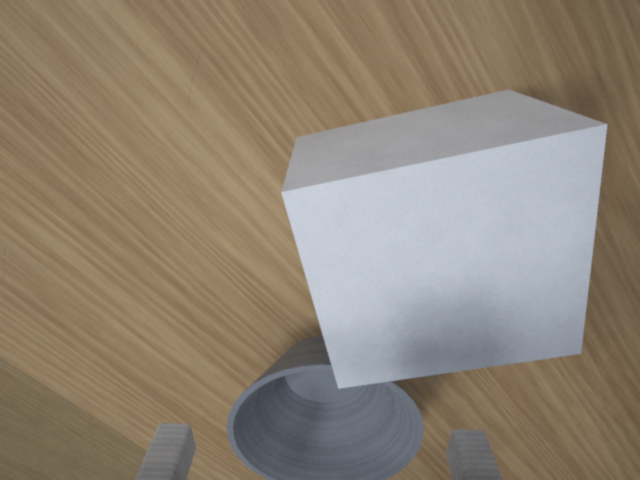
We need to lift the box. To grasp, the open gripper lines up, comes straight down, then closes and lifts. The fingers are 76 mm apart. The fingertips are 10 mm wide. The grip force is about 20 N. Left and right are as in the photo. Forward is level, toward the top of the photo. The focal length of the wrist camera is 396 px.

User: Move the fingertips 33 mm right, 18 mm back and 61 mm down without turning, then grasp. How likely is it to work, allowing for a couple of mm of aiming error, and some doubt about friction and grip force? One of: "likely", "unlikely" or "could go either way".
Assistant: unlikely
